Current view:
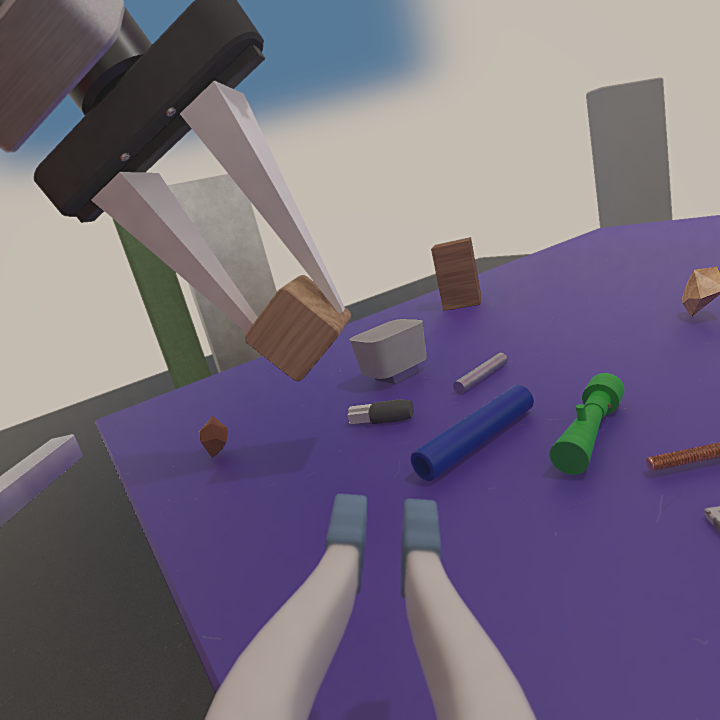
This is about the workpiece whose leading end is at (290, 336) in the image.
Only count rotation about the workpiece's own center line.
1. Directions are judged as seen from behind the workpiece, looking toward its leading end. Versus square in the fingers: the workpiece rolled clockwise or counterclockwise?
clockwise
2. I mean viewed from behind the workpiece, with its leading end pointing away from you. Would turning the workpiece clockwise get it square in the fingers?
no
